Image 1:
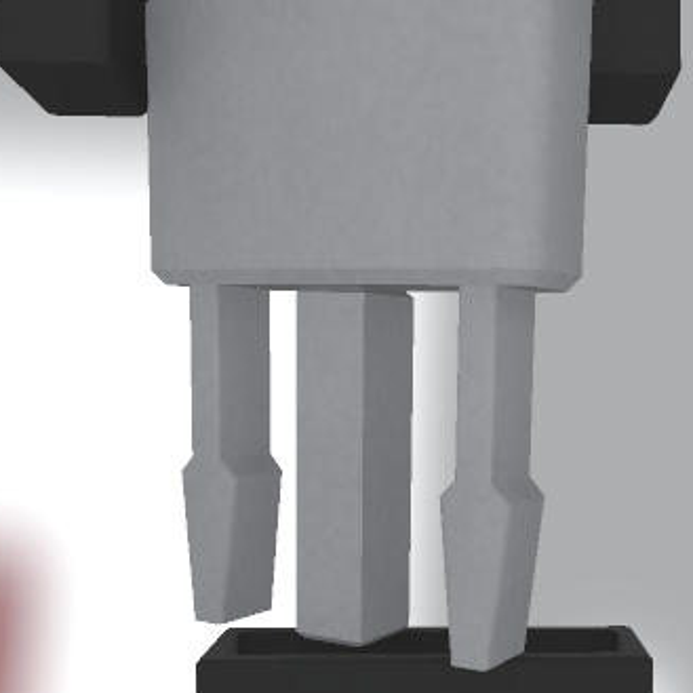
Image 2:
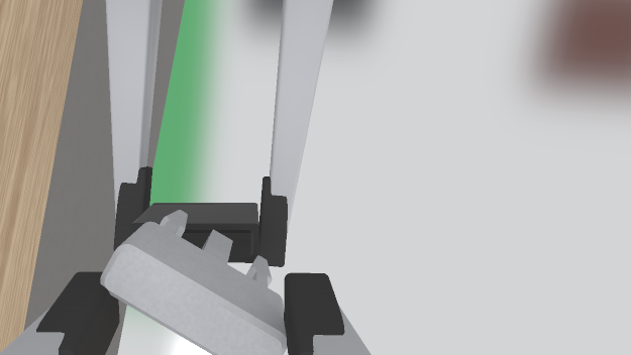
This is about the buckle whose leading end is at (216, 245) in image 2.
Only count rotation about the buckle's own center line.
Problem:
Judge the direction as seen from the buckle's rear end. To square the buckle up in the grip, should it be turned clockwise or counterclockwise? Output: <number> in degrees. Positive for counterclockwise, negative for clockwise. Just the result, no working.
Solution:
30.1
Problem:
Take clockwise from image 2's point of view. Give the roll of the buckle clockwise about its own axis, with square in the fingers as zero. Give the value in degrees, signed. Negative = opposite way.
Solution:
30.1
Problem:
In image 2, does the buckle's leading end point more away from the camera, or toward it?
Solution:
Away
